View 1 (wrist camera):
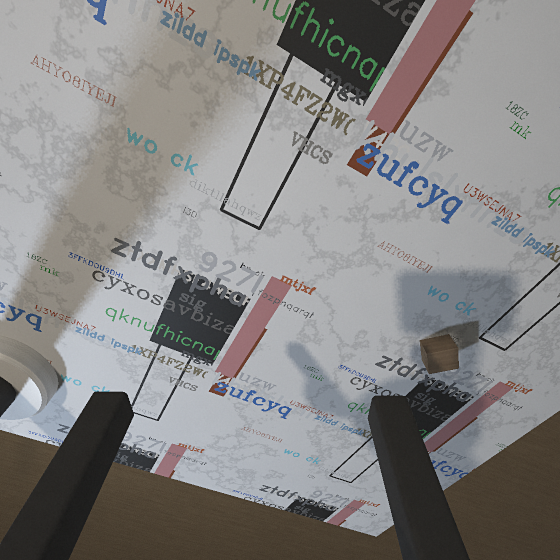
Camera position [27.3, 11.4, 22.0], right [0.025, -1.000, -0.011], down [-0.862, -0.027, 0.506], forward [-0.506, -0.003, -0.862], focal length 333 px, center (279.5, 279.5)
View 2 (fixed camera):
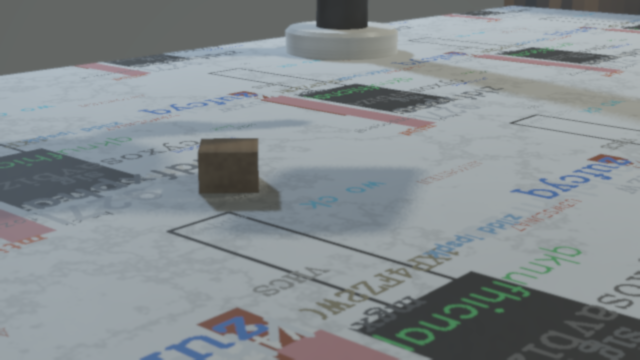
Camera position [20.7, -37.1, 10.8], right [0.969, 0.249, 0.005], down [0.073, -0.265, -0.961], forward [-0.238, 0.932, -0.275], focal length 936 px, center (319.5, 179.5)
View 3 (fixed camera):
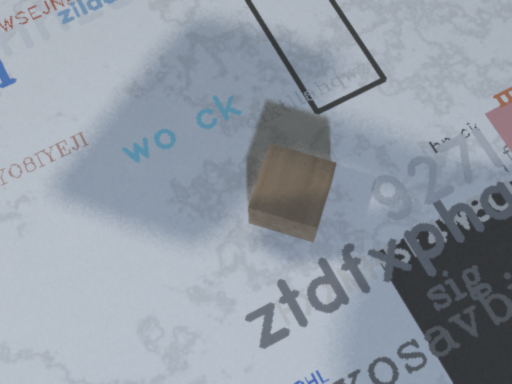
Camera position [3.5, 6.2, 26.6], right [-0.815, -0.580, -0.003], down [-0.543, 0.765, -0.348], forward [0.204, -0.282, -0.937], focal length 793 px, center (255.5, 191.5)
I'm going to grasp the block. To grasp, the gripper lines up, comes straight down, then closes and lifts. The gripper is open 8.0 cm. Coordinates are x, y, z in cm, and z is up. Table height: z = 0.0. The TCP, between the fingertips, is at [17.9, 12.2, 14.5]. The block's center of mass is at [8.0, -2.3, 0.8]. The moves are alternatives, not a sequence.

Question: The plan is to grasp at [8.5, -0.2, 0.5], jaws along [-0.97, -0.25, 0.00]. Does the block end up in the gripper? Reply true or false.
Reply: false

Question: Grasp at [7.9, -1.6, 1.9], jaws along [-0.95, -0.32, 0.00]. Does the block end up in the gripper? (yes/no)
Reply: no

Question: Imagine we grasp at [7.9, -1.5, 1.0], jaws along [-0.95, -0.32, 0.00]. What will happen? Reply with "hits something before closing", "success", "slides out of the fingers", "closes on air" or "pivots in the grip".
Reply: success

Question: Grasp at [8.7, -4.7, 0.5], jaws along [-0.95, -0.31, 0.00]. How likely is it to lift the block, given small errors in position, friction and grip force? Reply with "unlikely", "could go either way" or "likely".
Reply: unlikely

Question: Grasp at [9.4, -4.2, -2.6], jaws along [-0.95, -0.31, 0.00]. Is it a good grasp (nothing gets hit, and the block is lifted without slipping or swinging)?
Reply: No.

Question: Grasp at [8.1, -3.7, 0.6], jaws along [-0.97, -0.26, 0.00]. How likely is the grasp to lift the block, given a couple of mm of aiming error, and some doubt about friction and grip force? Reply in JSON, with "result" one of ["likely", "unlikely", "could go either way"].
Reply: {"result": "likely"}

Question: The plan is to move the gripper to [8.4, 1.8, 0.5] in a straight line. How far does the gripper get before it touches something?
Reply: About 18.4 cm

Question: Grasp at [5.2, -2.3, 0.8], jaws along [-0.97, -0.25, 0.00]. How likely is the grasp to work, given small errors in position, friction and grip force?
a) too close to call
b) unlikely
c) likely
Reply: a
